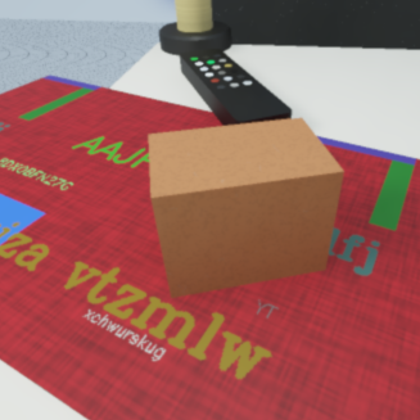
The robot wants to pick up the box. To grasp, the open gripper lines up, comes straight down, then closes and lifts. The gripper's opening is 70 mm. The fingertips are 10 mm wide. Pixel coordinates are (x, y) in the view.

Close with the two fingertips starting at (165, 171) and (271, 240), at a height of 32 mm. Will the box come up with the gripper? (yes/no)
yes
